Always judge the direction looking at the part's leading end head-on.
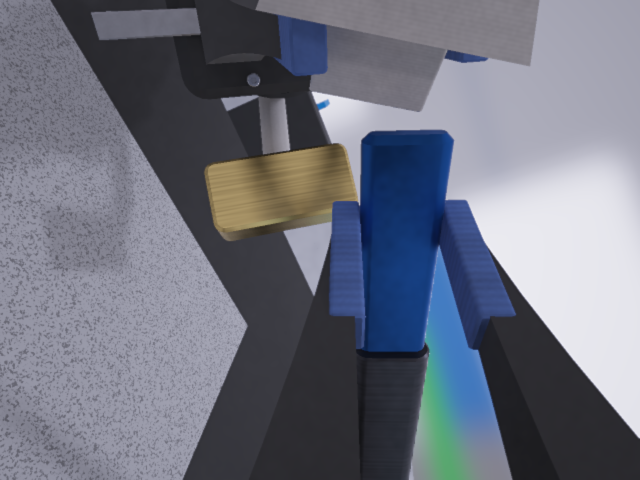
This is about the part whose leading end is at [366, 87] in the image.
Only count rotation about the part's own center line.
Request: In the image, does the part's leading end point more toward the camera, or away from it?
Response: away

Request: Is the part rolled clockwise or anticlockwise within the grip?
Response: anticlockwise
